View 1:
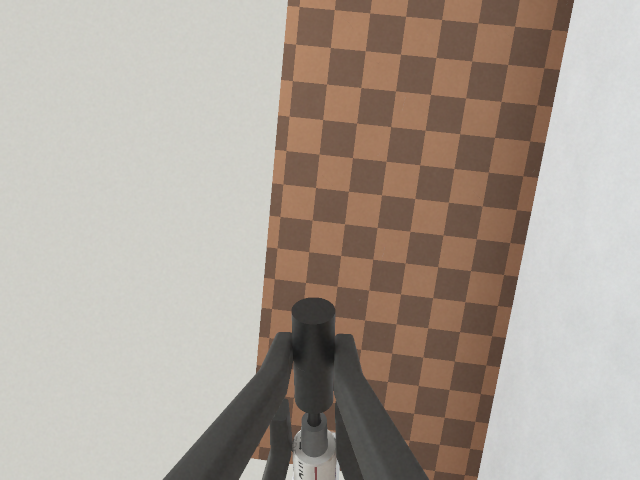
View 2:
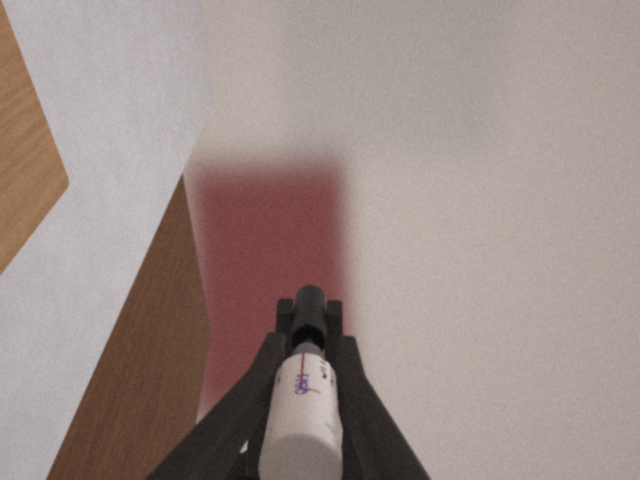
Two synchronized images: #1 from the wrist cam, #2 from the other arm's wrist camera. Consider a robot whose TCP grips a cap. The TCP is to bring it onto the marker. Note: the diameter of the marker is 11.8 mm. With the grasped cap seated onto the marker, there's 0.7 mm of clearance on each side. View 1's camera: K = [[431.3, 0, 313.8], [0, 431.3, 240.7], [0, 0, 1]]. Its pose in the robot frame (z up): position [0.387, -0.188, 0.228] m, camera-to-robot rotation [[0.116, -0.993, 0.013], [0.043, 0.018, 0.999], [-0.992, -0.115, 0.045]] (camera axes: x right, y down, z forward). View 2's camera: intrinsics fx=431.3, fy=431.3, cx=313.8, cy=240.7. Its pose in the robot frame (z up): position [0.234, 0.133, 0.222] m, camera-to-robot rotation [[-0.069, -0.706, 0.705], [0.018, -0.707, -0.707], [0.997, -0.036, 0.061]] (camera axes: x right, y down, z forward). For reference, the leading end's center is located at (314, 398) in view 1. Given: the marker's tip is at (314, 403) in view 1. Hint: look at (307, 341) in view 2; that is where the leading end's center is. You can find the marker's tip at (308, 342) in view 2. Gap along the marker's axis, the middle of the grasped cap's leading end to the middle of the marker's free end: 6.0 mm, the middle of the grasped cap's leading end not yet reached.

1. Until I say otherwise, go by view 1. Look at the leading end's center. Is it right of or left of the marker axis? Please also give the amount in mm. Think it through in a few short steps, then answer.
Leading end at (314, 398), marker at (314, 403)
Gap along the axis ≈ 6.0 mm
Pushed straight on, it lands at (314, 408)
Its miss has a component of 0.2 px right
Scale that way ≈ 2.5 px/mm
Offset = 0.2 / 2.5 = 0.1 mm
Answer: right, 0.1 mm

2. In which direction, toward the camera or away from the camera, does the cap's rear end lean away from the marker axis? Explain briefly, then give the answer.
If it were straight, the cap would be seen about 39° from end-on
It's seen about 42° from end-on
Its rear end leans 42 - 39 = 3° away from the camera, so its leading end points toward the camera
Answer: away

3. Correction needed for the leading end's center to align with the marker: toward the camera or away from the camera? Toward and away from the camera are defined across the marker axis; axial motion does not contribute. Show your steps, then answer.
Leading end at (314, 398), marker at (314, 403)
Gap along the axis ≈ 6.0 mm
Pushed straight on, it lands at (314, 408)
Its miss has a component of 5.1 px toward the camera
Scale that way ≈ 2.11 px/mm
Offset = 5.1 / 2.11 = 2.4 mm
Answer: away
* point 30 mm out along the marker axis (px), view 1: (313, 349)
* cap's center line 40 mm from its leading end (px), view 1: (313, 317)
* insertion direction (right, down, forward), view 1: [0.01, 0.86, 0.52]
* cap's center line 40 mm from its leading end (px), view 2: (310, 301)
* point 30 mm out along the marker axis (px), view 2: (310, 312)
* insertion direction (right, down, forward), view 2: [-0.01, 0.22, -0.97]
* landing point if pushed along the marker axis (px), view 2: (307, 348)
